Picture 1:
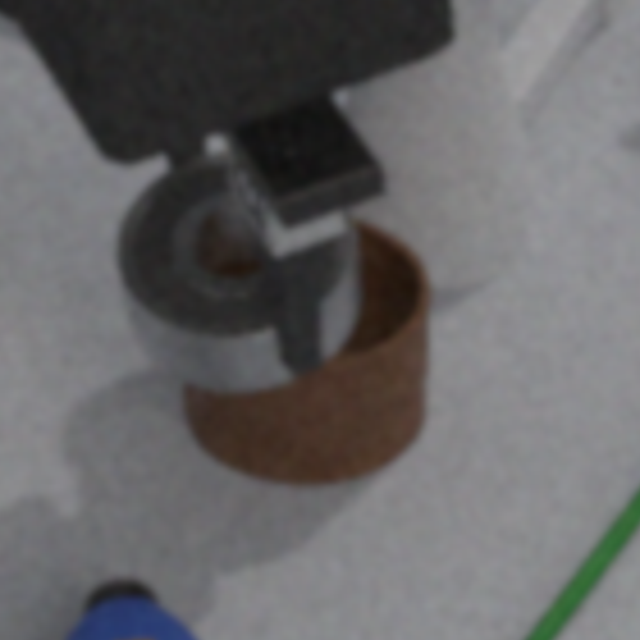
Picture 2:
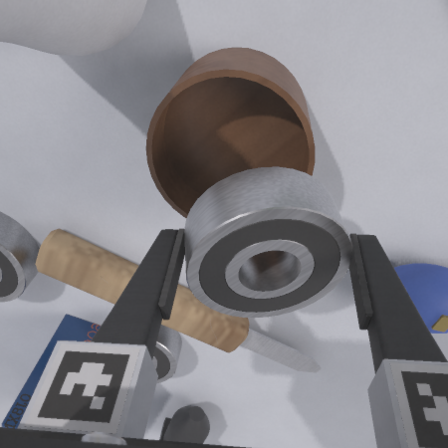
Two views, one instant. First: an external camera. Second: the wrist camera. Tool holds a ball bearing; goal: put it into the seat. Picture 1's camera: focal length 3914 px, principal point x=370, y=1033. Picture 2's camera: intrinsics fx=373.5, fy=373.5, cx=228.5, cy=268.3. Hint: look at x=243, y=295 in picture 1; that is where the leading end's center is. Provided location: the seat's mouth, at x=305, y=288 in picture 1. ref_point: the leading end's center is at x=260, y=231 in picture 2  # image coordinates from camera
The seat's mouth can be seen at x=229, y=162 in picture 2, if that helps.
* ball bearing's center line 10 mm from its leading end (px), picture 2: x=267, y=260
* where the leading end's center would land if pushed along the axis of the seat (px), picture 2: x=261, y=213
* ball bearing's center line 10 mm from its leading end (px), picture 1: x=237, y=257
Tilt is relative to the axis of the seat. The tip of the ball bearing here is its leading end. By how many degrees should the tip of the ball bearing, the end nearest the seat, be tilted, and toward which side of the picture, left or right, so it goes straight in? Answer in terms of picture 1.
5° to the left
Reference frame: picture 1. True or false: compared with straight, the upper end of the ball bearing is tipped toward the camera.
True
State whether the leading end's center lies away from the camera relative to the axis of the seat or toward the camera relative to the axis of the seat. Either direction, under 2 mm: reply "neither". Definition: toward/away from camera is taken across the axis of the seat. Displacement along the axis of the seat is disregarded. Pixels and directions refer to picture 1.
toward
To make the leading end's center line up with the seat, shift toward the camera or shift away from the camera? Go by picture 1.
away
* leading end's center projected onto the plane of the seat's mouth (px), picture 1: x=243, y=338
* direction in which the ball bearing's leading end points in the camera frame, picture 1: [0.07, 0.46, 0.88]
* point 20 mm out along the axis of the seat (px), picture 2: x=220, y=202
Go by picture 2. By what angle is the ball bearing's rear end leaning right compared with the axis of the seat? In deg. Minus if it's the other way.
12
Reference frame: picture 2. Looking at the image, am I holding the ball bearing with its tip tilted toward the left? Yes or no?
Yes
